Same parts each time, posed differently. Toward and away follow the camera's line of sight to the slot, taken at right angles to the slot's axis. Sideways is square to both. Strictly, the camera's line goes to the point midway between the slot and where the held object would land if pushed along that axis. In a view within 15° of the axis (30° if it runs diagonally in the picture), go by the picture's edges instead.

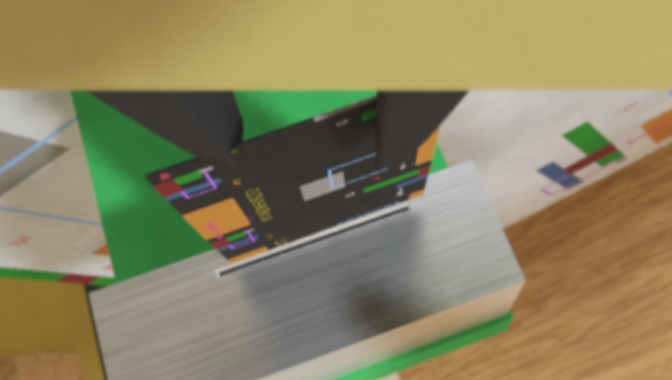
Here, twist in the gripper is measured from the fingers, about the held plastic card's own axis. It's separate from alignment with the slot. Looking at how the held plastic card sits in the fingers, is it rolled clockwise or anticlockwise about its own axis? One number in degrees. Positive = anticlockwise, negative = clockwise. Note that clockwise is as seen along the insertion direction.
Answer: 20.2

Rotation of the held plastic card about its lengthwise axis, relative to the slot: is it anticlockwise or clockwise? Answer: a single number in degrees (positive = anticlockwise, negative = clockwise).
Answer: 0.2

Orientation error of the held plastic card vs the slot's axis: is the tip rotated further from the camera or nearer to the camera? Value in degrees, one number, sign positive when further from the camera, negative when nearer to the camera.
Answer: 6.9

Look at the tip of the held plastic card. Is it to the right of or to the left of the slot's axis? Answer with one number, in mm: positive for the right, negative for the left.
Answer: 4

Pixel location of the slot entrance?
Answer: x=315, y=239

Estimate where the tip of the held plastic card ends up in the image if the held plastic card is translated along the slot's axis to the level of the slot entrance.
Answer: x=329, y=235

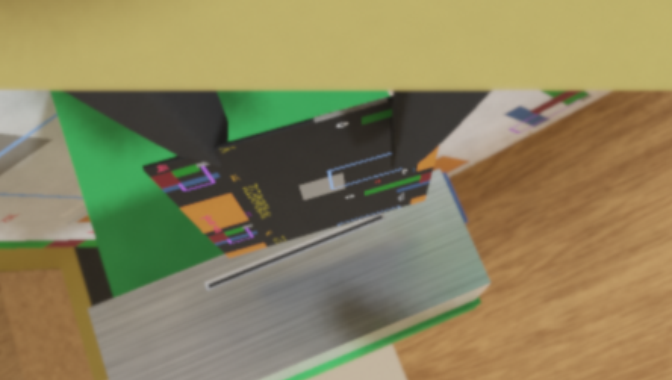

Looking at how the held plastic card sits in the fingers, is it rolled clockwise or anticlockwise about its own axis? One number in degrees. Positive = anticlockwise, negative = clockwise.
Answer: 16.7

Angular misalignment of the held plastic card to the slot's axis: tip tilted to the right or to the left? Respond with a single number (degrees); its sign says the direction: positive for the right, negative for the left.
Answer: 0.0

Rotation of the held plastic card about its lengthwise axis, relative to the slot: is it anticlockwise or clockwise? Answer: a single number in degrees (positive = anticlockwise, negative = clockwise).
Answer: -5.5

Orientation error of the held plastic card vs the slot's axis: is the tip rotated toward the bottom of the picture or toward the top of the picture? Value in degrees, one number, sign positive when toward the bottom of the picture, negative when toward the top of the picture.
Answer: 0.0

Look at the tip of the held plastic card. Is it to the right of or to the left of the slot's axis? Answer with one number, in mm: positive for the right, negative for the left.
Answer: 10

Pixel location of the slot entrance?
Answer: x=296, y=250

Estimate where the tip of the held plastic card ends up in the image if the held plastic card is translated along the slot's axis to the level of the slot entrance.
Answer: x=331, y=244

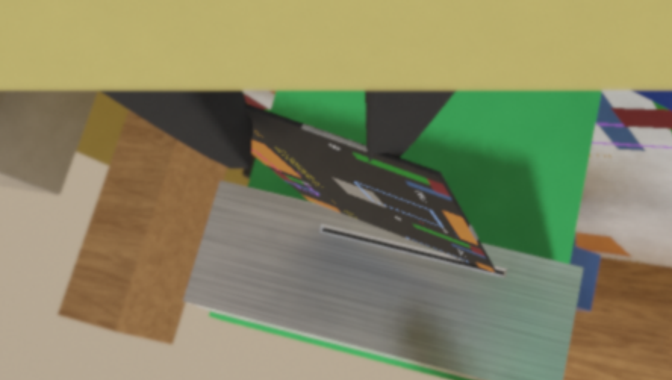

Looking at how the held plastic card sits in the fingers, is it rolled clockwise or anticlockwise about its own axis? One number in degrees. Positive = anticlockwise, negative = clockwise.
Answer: -23.9

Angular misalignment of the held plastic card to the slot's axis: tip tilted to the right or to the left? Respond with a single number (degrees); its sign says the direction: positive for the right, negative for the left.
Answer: 10.9

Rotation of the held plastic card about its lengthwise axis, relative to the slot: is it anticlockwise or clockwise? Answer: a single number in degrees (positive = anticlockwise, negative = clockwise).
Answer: -9.3

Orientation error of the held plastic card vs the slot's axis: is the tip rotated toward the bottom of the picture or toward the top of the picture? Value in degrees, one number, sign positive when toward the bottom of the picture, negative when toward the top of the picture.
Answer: 2.9

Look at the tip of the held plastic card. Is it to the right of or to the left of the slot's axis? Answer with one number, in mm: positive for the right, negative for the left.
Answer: -3

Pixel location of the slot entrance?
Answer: x=412, y=250

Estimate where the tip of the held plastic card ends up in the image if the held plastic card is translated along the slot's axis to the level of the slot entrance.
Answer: x=400, y=248

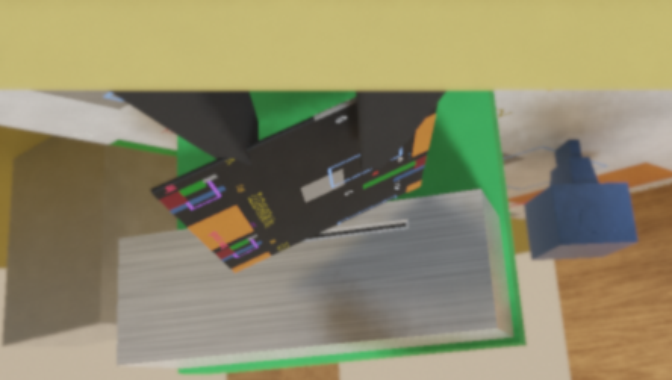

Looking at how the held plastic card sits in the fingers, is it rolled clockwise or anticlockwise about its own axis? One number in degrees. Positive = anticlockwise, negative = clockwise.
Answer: 25.7

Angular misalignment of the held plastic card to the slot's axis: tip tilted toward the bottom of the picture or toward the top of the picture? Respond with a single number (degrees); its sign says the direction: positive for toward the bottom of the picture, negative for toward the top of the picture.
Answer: 8.3

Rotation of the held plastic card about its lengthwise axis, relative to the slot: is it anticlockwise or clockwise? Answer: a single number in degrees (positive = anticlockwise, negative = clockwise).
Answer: 21.4

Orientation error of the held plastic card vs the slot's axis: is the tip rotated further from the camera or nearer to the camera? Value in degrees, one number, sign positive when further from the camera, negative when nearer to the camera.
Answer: 12.9

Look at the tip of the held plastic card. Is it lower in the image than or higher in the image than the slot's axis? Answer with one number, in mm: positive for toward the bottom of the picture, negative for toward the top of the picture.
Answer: -4

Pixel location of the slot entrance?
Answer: x=312, y=236

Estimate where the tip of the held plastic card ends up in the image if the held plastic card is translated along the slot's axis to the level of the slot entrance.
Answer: x=342, y=235

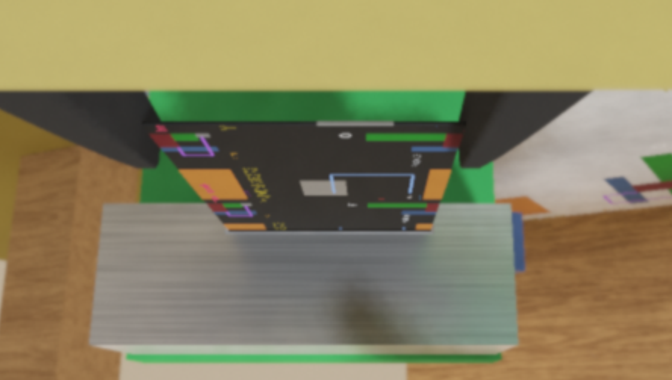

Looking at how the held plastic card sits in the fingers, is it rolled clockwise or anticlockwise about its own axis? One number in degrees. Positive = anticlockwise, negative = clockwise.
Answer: 0.0

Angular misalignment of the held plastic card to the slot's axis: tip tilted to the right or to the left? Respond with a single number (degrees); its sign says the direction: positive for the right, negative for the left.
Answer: 0.0

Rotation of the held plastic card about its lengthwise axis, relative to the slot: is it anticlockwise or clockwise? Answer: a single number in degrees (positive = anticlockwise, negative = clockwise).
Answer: 0.0

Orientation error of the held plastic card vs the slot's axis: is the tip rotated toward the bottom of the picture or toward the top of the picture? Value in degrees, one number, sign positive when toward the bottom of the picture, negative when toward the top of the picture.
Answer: 0.0

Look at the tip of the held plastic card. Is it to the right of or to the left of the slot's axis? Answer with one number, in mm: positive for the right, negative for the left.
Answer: 0

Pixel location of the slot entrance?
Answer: x=329, y=228

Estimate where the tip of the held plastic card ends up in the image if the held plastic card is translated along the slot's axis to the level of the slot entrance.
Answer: x=329, y=228

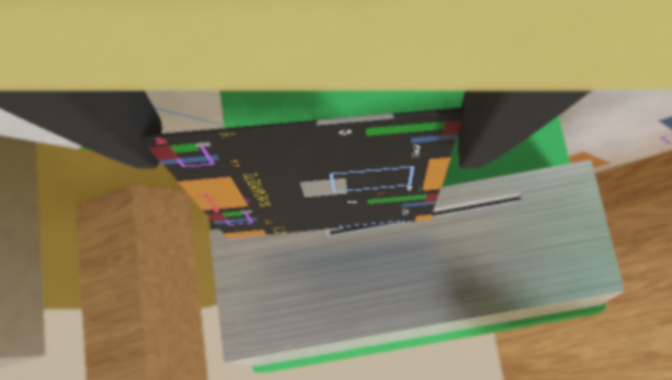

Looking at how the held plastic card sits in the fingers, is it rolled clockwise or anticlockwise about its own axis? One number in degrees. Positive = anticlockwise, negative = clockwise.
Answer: 5.3

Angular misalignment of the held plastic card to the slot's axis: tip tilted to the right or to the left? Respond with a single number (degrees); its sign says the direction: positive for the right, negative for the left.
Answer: -5.6

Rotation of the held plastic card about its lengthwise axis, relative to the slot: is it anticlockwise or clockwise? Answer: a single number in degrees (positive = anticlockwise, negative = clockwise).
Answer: -4.2

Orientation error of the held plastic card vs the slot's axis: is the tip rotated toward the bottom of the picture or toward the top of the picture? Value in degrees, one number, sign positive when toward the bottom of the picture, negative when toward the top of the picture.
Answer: 1.2

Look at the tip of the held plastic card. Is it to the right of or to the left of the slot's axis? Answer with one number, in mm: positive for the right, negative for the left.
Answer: -25

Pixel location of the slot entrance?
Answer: x=424, y=215

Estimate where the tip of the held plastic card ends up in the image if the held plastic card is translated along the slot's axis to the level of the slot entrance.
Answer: x=336, y=236

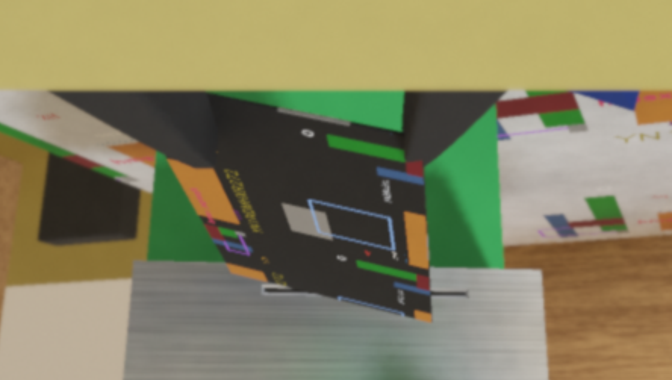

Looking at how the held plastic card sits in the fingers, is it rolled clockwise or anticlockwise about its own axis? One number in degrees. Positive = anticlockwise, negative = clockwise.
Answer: -16.3

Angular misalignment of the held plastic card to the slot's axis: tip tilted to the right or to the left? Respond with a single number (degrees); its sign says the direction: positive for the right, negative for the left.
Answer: 12.5

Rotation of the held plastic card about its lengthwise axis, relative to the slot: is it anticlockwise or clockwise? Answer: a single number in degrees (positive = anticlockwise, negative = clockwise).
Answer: -16.7

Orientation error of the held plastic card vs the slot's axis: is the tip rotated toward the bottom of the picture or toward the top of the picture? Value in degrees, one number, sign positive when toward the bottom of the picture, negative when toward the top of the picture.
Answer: 13.9

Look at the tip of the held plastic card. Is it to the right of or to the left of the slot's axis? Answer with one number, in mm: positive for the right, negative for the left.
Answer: -11

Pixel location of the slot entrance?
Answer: x=366, y=291

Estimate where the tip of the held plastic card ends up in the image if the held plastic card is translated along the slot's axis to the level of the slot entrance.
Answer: x=326, y=299

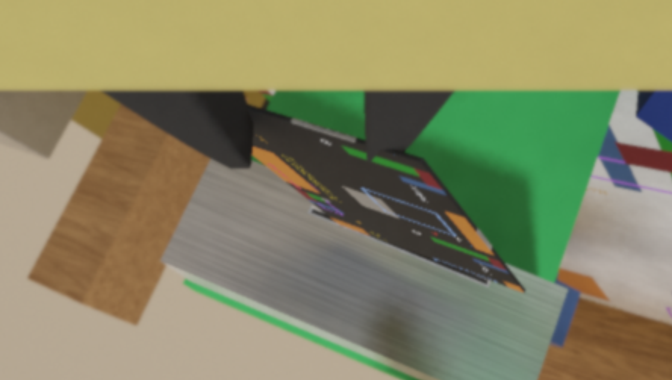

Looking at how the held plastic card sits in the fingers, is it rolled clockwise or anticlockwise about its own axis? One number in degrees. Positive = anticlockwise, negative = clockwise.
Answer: -25.3

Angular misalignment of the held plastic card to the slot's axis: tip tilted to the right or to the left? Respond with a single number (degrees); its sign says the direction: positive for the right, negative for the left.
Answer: 19.9

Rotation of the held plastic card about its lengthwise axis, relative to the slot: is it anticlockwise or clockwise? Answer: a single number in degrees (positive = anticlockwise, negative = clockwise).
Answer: -1.6

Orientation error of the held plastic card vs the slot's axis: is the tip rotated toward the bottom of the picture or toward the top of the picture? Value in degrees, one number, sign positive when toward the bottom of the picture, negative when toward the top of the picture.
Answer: 6.4

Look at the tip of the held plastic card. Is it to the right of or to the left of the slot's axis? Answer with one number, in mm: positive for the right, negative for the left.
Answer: 6

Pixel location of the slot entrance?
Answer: x=398, y=245

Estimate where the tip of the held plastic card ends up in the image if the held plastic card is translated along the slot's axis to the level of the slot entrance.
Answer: x=421, y=269
